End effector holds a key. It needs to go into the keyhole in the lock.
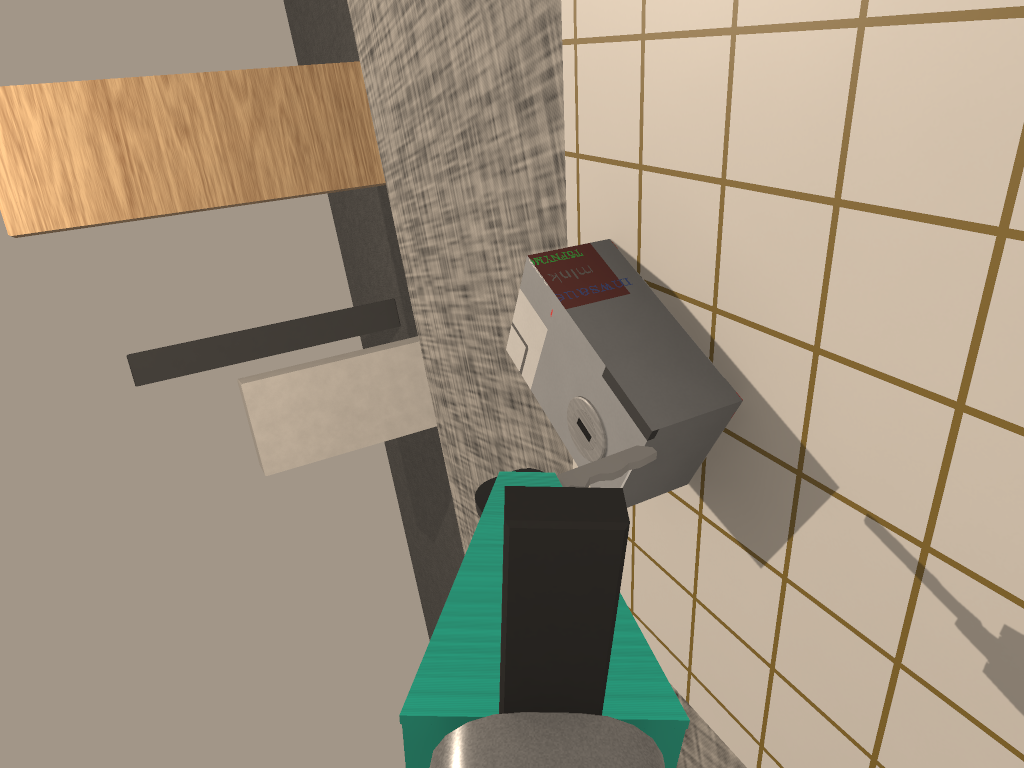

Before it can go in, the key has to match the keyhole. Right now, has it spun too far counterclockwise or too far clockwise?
counterclockwise
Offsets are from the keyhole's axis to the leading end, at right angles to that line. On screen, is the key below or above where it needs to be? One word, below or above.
below
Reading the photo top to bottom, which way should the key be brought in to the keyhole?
Toward the top
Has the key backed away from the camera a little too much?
No
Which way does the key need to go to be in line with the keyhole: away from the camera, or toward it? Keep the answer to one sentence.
It needs to go away from the camera.
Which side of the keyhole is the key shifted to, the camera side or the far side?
The camera side, 36.6 mm.
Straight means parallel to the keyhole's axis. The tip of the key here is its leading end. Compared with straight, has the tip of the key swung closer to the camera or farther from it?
closer
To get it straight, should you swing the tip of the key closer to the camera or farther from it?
farther
